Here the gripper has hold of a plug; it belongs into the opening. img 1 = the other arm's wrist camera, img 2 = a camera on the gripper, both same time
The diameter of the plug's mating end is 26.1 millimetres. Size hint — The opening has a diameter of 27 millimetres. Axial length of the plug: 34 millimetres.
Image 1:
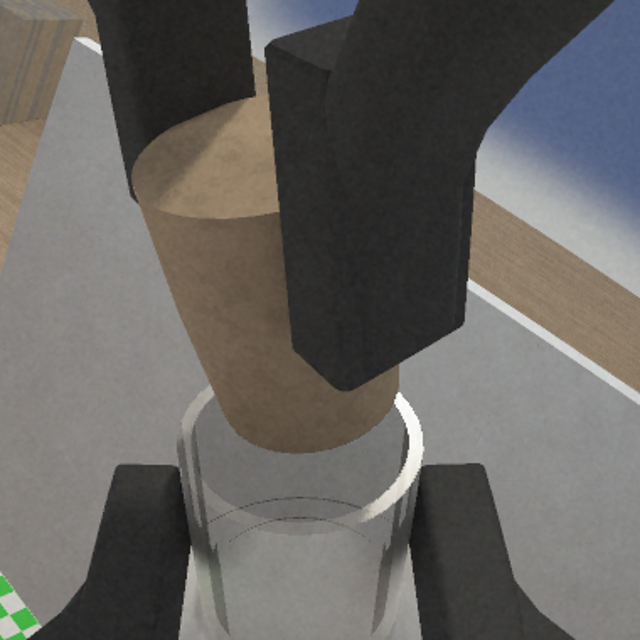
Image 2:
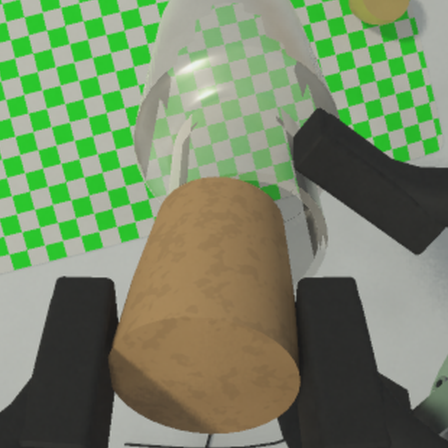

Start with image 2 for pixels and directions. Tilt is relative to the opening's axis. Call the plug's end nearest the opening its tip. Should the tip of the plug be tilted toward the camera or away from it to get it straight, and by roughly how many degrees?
Away from the camera, 7°
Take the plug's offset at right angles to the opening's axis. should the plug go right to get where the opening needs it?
yes
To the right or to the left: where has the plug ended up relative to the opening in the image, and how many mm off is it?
To the left, 4.5 mm
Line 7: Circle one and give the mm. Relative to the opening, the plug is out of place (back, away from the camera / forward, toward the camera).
Forward, toward the camera, 5.2 mm
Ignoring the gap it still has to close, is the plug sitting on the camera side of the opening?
Yes
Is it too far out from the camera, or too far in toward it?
Too far in toward the camera, 5.2 mm.
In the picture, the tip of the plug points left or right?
right
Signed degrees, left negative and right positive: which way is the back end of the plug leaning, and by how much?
-5°
